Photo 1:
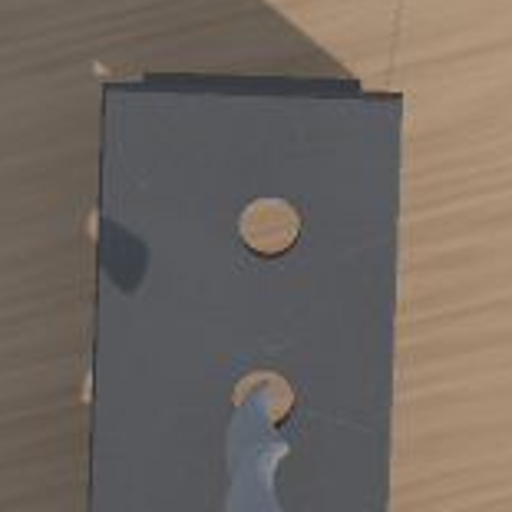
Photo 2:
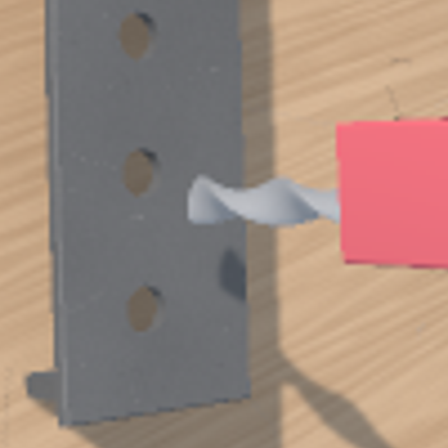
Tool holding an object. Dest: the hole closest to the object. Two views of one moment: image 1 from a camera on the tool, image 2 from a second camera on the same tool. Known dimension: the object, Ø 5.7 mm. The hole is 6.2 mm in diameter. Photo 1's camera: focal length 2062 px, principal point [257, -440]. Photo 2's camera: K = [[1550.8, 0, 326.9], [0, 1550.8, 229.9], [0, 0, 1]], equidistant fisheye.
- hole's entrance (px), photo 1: [263, 401]
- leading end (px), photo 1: [257, 409]
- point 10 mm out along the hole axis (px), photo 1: [263, 444]
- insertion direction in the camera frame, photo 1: [0.00, 0.00, 1.00]
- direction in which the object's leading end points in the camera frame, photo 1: [0.00, 0.00, 1.00]
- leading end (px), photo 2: [196, 200]
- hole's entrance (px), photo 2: [142, 173]
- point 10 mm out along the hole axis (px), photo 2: [191, 172]
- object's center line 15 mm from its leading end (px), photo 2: [278, 201]
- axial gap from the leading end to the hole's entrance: 10.0 mm
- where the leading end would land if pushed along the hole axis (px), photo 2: [147, 199]
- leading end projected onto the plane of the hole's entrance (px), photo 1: [257, 367]
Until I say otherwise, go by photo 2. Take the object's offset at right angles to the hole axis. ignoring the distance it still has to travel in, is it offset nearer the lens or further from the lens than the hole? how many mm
further from the lens, 0.8 mm
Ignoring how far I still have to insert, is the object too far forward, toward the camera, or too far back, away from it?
It's too far back.
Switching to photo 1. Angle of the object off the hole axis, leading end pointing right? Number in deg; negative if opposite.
0
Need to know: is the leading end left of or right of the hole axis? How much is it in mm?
0.5 mm left
